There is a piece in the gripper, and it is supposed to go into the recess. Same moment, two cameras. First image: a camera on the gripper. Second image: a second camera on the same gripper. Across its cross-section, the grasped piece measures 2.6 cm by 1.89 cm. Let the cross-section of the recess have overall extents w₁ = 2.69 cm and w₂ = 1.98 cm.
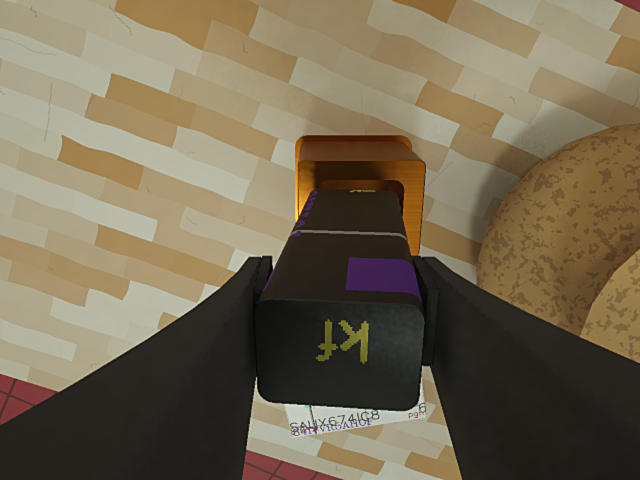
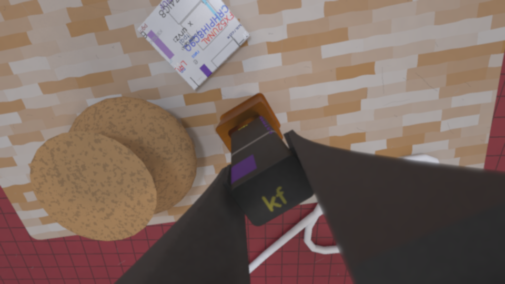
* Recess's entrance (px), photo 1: (360, 211)
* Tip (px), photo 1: (352, 221)
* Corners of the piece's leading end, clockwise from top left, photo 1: (308, 188), (398, 190), (395, 252), (308, 249)
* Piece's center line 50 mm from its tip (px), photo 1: (344, 290)
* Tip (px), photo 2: (253, 136)
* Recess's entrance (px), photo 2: (249, 133)
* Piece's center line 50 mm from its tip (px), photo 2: (263, 165)
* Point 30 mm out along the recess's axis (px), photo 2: (248, 148)
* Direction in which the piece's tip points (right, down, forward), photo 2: [-0.09, -0.29, 0.95]
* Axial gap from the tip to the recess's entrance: 10.8 mm
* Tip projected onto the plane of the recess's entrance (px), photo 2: (253, 131)
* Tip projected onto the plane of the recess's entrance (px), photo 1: (350, 210)
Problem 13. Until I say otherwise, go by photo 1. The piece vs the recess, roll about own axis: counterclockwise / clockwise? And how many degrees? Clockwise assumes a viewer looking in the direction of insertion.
0°
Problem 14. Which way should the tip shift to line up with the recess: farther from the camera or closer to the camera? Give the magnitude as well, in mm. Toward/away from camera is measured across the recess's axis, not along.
Farther, 1.1 mm
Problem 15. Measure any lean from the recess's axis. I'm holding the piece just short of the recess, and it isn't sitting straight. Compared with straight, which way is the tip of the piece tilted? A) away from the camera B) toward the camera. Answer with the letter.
A
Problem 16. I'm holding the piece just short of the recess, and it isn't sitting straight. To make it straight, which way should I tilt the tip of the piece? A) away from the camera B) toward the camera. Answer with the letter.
B
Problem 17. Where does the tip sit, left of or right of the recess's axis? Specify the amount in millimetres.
Left, 3.1 mm
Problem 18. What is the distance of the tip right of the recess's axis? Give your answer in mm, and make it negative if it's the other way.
-3.1
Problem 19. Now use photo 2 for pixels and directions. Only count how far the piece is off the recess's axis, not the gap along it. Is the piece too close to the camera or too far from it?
Too close
